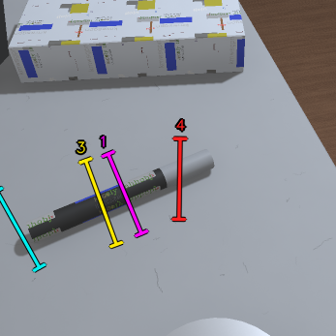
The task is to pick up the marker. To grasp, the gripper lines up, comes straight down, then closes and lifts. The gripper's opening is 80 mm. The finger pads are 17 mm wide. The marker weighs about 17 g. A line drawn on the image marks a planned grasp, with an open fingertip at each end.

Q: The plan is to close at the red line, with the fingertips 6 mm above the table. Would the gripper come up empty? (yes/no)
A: no
